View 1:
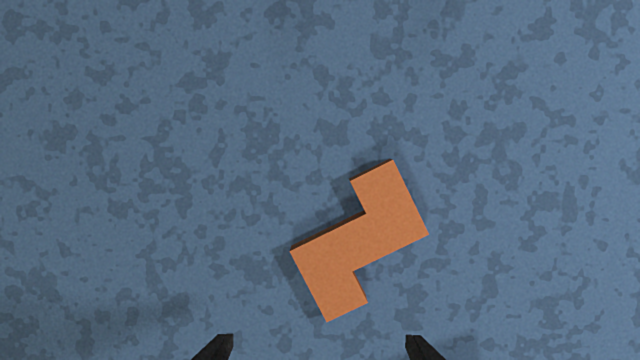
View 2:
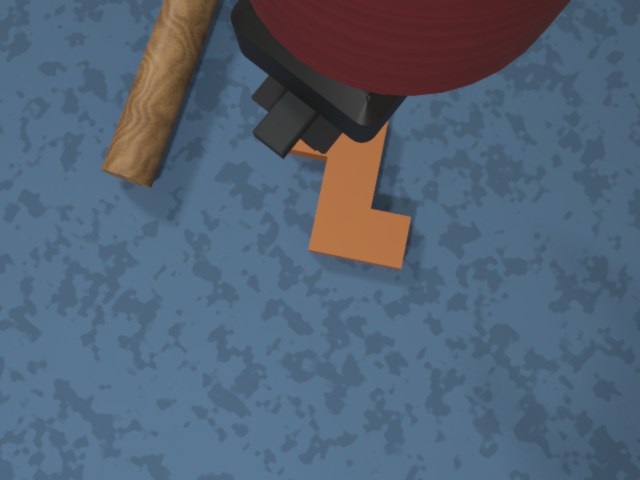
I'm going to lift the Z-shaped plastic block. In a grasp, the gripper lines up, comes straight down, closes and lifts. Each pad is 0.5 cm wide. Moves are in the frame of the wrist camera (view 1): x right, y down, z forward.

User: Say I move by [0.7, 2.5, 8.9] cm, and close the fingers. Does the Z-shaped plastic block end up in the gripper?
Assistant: No.
